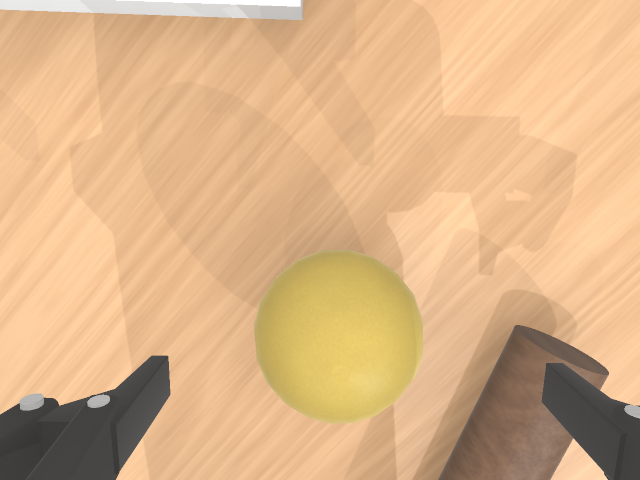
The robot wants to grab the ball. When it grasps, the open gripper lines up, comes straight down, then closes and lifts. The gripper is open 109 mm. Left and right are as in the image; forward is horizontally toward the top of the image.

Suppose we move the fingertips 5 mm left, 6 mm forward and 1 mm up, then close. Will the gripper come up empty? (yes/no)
yes

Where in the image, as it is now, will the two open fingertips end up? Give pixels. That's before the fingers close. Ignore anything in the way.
[151, 358] and [531, 365]

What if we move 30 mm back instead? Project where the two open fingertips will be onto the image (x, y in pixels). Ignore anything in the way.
[176, 467] and [534, 475]

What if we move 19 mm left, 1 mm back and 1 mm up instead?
[104, 379] and [481, 387]

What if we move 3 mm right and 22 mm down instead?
[201, 344] and [521, 350]

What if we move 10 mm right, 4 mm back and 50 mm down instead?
[237, 323] and [507, 328]
